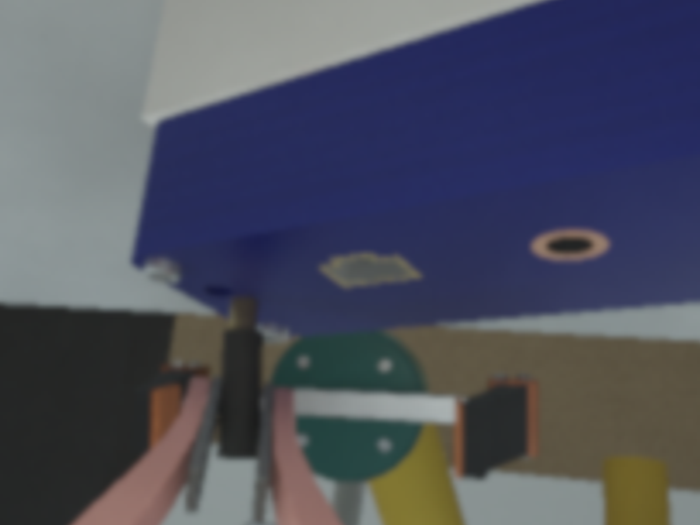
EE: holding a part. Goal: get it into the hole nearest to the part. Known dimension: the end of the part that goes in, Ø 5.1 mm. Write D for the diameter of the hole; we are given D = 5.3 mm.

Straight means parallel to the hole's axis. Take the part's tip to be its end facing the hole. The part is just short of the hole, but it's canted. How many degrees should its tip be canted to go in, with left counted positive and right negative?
-5°
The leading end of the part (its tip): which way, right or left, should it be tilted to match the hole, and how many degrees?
Right, 5°
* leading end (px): [244, 299]
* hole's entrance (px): [219, 291]
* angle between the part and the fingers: 58°
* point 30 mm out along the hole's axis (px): [196, 456]
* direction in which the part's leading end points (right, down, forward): [0.06, -0.94, 0.33]
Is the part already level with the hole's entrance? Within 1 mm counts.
yes
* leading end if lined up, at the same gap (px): [218, 295]
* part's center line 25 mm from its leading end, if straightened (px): [227, 435]
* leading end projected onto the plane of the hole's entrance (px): [245, 296]
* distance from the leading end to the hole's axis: 5 mm
